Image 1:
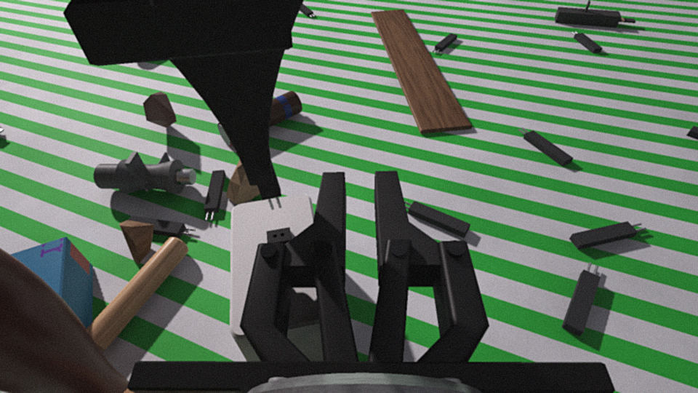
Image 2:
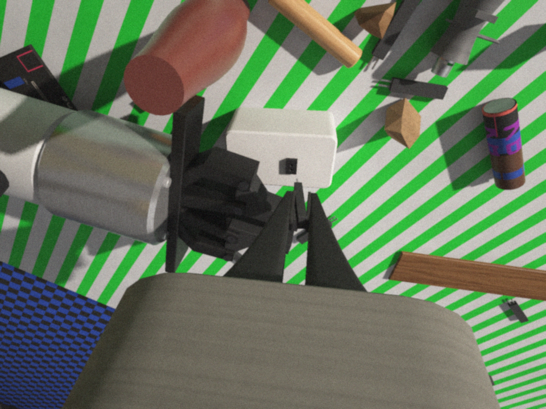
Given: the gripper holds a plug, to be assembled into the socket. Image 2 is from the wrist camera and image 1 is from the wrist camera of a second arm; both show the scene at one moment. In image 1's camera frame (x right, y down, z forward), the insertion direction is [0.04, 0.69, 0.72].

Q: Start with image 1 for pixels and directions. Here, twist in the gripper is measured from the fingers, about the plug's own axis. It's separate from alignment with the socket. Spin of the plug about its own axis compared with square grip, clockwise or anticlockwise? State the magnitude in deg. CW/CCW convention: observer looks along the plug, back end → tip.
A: Hard to tell from this view: somewhere between 17° clockwise and 13° anticlockwise. A closer look or another angle would help.
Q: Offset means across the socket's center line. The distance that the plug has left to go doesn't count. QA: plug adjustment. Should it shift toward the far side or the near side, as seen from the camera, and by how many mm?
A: Near side, 3.0 mm
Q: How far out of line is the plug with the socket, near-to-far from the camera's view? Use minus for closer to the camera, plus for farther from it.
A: +3.0 mm
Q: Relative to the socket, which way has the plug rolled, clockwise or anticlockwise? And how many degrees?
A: Can't tell exactly from this view: somewhere between 5° clockwise and 25° anticlockwise. I'd look again from closer, or from another side.
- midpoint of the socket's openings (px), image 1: [278, 235]
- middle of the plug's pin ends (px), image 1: [276, 208]
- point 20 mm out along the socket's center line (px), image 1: [268, 194]
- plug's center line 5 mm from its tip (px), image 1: [272, 197]
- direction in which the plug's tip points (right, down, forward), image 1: [0.13, 0.73, 0.67]
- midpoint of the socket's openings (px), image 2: [291, 167]
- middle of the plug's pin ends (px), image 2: [296, 181]
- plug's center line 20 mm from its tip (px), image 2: [299, 204]
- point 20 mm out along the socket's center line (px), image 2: [289, 190]
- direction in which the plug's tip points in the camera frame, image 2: [0.00, -0.55, 0.83]
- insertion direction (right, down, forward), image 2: [0.08, -0.62, 0.78]
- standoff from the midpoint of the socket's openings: 10.3 mm
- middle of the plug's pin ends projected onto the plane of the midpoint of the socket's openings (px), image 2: [297, 169]
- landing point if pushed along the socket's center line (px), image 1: [281, 227]
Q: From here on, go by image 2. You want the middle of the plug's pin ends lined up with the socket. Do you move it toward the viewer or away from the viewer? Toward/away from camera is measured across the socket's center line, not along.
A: toward
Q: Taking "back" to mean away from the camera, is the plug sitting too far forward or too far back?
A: too far back
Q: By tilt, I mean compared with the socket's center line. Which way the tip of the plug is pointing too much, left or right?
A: It points too much to the left.
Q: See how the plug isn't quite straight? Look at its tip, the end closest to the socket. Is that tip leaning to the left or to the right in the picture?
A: Left
